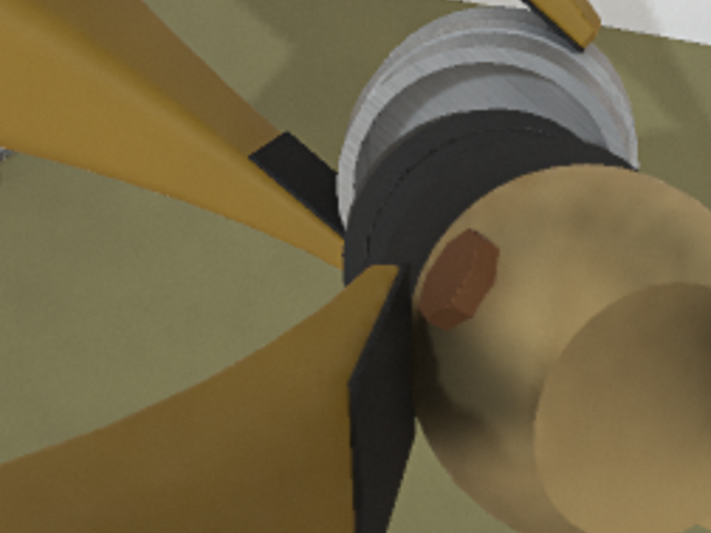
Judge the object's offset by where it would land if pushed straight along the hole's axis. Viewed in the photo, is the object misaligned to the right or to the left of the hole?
Left

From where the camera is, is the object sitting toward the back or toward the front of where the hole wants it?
back

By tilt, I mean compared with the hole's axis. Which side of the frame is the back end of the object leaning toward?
Right

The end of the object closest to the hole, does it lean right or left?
It leans left.

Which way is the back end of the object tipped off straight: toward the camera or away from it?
The back end is tipped toward the camera.

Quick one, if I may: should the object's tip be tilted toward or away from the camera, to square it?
Toward

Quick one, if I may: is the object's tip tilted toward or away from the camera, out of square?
Away
